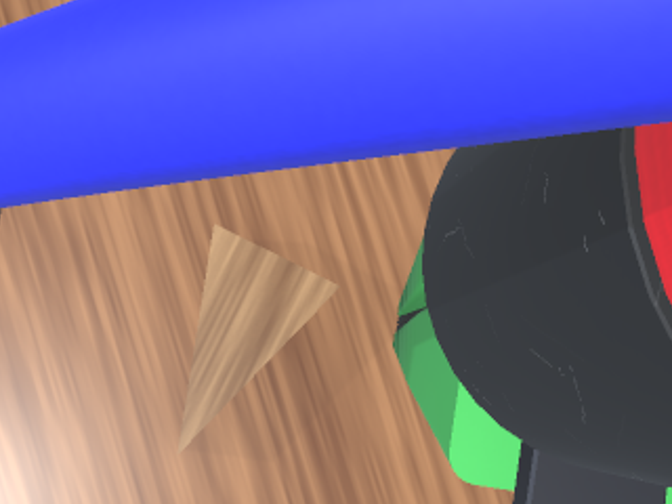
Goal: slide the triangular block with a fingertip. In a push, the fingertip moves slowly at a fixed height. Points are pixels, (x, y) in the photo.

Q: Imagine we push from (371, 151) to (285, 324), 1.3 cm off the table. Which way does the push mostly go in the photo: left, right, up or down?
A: down

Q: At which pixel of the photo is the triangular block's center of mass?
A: (242, 324)

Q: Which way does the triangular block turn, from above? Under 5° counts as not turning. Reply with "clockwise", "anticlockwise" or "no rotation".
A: clockwise
